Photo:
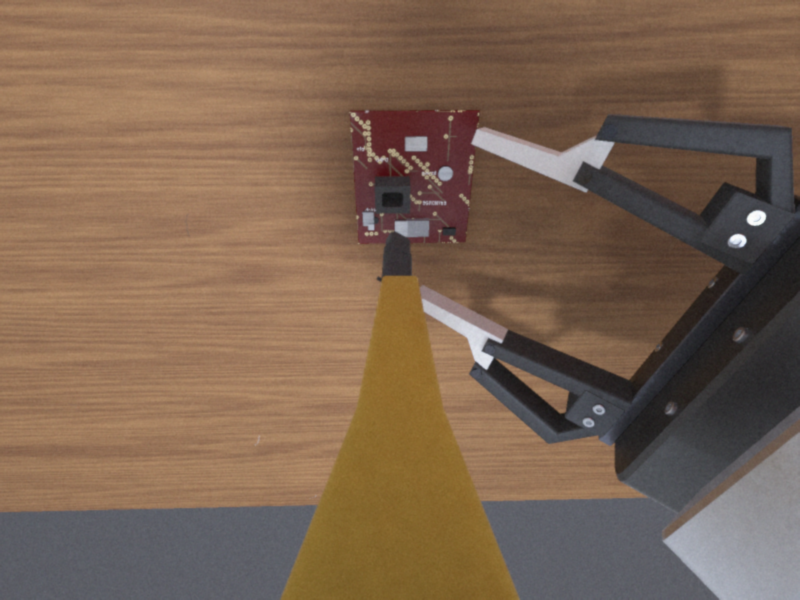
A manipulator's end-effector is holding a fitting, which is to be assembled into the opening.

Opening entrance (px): (392, 200)
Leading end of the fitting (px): (398, 239)
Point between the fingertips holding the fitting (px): (399, 302)
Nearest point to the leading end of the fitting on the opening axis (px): (393, 226)
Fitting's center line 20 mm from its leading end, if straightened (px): (399, 267)
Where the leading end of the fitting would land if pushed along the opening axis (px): (397, 211)

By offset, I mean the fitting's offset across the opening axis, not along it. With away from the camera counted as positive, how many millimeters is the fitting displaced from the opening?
5.4 mm

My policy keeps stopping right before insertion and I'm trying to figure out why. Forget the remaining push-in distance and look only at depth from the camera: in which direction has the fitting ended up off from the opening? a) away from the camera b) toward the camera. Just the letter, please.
a

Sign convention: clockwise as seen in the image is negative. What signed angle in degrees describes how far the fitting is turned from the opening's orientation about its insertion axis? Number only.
-31.3

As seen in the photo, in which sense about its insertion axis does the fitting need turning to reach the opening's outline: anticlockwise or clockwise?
anticlockwise

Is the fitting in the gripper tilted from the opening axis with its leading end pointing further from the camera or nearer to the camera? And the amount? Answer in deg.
Nearer, 1.0°

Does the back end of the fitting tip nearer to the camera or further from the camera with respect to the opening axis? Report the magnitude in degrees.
Further, 1.0°

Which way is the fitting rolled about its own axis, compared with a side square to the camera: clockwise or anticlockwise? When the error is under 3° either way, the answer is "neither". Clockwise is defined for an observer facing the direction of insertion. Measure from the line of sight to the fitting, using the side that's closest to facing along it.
Clockwise

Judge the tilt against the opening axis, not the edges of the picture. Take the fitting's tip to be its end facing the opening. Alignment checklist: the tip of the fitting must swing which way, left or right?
left

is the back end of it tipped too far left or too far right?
left

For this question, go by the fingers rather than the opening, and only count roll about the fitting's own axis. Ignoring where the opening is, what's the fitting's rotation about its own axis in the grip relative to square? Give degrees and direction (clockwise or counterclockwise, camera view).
31.3° clockwise

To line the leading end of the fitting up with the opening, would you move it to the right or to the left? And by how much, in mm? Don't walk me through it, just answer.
Left, 1.7 mm

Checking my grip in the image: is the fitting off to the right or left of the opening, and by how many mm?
Right, 1.7 mm
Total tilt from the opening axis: 2.1°
